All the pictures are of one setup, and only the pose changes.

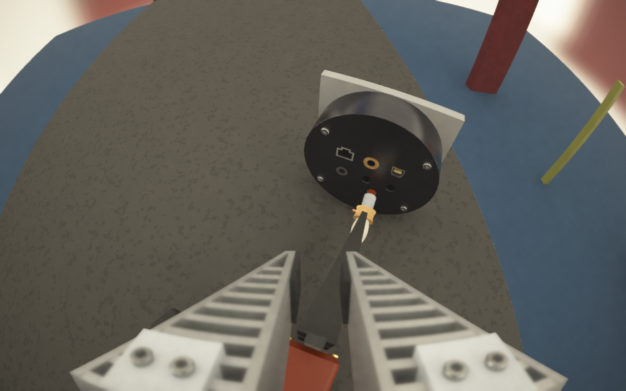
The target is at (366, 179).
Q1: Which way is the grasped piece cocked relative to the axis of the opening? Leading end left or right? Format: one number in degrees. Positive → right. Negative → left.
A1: -2
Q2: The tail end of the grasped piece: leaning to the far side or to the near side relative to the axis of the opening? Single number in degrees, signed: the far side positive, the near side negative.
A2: 4
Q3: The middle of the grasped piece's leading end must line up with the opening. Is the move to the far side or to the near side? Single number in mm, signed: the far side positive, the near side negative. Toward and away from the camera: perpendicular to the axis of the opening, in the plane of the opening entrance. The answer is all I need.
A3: -4.3
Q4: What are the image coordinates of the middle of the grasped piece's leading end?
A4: (371, 191)

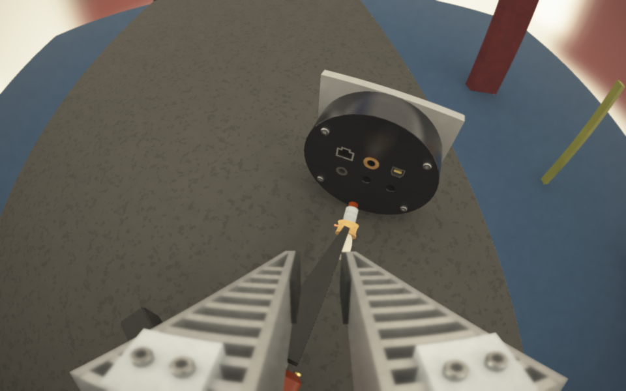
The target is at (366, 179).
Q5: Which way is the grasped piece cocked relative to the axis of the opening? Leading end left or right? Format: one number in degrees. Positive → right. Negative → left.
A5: -6
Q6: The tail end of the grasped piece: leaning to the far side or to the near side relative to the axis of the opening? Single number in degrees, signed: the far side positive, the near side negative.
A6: 4
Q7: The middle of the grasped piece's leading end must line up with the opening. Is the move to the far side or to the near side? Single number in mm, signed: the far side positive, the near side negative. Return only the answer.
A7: -3.3
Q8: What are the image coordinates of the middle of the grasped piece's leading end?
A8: (353, 204)

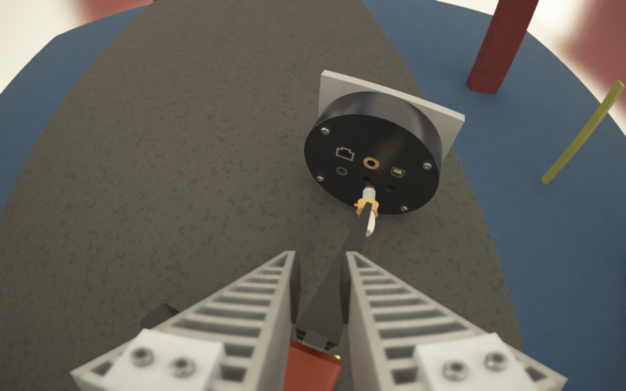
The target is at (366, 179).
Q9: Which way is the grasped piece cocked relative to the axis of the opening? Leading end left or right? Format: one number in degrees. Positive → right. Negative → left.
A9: -9
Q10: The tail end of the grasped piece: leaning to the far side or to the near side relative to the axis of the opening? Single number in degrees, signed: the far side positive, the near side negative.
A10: -10
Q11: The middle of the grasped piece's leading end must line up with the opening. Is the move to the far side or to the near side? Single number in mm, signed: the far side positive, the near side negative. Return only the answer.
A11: 2.2
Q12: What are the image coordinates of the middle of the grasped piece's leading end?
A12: (369, 187)

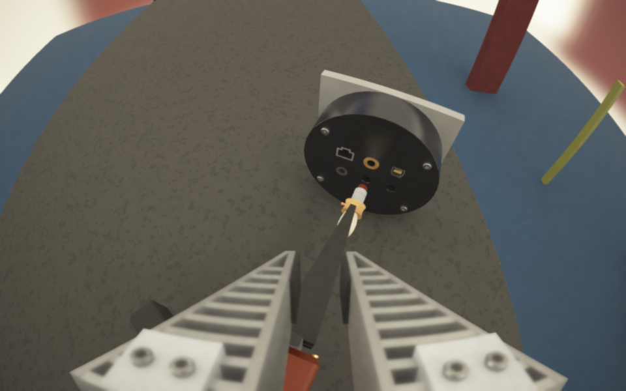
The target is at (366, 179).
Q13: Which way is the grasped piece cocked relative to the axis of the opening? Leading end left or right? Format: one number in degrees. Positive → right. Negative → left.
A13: 2
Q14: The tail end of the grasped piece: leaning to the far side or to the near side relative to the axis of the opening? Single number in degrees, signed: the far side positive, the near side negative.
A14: 0
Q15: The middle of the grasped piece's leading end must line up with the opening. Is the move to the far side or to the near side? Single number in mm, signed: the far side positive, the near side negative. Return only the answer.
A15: 3.7
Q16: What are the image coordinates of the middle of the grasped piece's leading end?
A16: (362, 187)

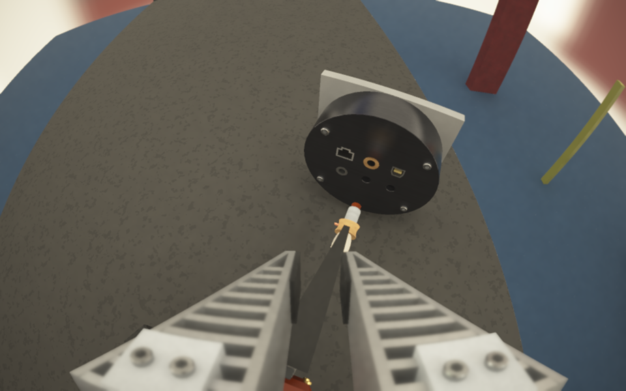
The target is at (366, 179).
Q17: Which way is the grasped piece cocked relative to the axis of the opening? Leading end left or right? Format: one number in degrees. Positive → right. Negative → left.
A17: 0
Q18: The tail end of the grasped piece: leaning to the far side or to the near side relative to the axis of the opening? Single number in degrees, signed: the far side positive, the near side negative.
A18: 0
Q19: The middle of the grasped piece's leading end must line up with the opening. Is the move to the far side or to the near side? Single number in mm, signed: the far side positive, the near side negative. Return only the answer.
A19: 0.0
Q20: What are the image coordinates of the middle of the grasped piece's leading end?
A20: (356, 205)

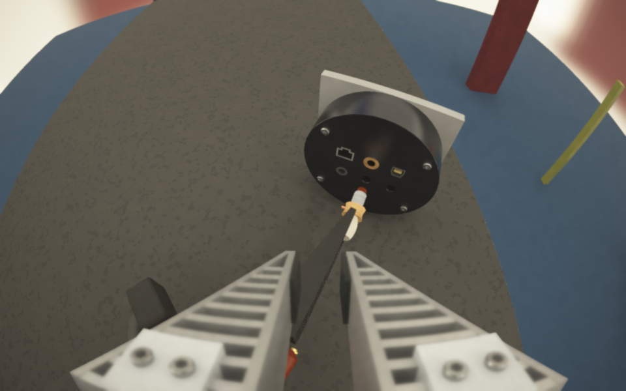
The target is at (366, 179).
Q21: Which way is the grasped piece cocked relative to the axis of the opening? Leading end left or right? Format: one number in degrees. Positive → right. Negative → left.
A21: 0
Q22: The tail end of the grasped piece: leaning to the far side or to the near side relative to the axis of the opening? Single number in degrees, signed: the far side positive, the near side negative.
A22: 0
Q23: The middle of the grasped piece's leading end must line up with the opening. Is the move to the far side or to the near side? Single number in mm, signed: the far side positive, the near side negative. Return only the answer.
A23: 0.1
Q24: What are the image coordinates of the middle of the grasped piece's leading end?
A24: (362, 190)

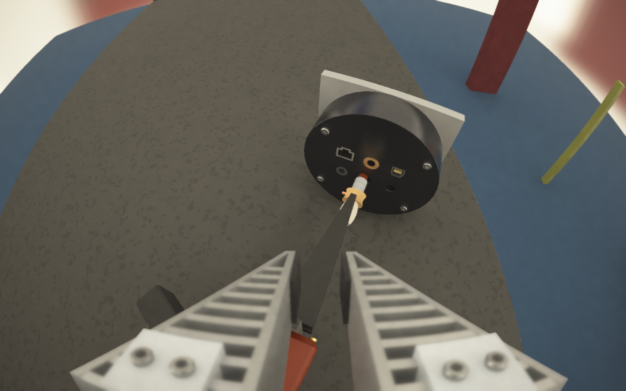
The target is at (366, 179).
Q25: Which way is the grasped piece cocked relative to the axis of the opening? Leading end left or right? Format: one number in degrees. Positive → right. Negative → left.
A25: 2
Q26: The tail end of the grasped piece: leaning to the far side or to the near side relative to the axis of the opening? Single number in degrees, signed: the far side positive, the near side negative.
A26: 2
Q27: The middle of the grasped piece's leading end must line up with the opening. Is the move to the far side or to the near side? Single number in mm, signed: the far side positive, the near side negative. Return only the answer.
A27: 4.7
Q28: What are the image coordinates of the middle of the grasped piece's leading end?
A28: (363, 176)

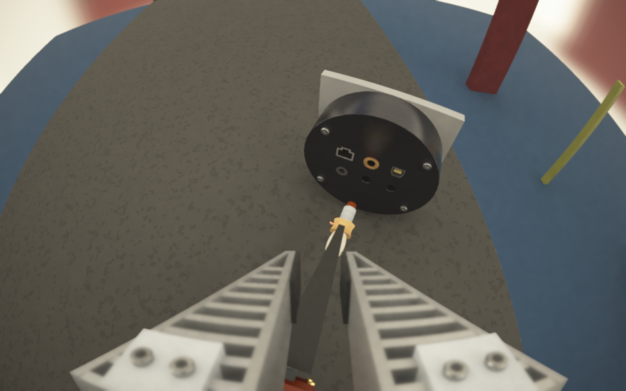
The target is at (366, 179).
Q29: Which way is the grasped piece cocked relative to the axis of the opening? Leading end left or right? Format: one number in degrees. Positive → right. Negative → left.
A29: 0
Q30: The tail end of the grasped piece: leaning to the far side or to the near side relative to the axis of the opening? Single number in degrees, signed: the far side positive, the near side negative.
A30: 1
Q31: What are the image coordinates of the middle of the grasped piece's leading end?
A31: (351, 204)
